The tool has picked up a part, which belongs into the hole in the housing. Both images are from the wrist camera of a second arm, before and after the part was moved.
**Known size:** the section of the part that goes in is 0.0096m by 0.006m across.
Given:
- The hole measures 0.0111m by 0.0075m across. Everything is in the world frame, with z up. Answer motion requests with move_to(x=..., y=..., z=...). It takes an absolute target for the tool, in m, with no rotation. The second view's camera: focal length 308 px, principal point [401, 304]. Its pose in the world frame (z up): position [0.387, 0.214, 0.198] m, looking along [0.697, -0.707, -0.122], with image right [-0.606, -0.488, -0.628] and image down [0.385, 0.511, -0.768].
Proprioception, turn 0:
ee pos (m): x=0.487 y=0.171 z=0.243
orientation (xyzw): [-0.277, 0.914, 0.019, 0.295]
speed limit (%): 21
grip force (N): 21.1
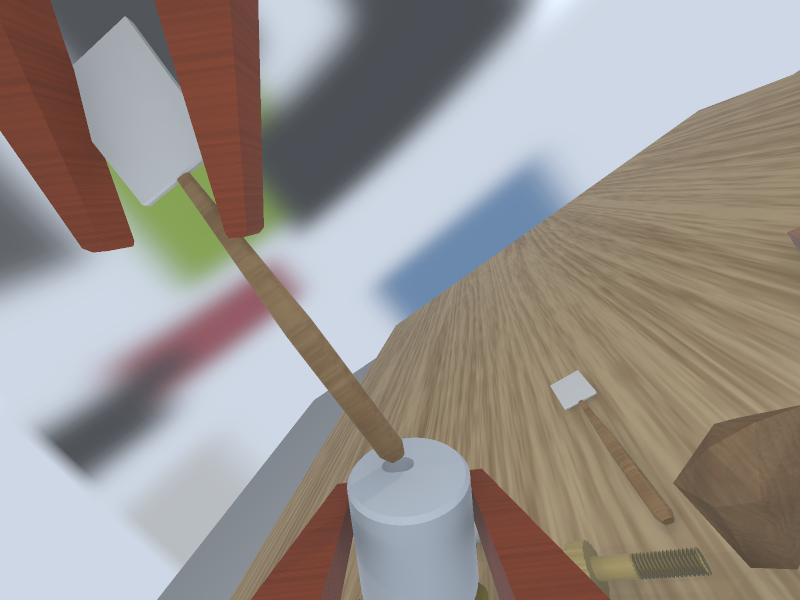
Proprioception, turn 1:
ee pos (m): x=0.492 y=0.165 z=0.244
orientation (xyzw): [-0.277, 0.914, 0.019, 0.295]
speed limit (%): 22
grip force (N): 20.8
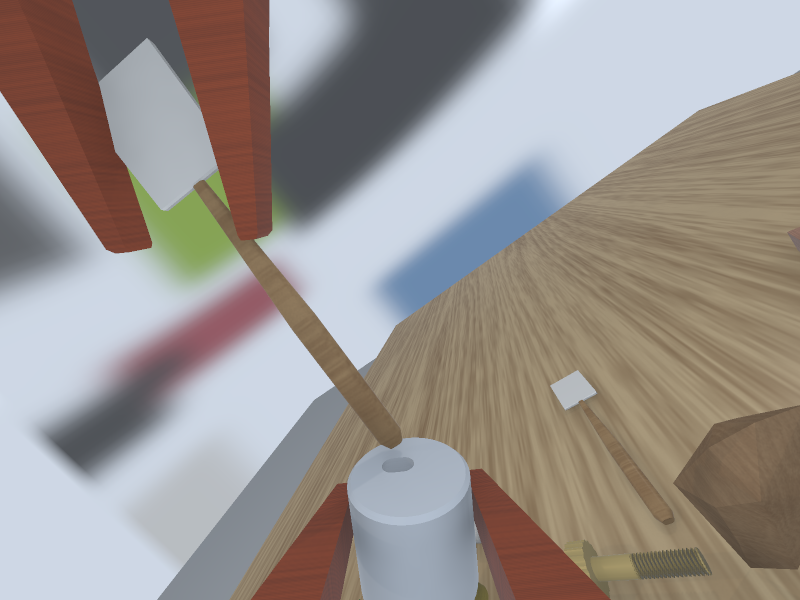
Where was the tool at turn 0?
x=0.487 y=0.171 z=0.243

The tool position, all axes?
x=0.492 y=0.165 z=0.244

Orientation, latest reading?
[-0.277, 0.914, 0.019, 0.295]
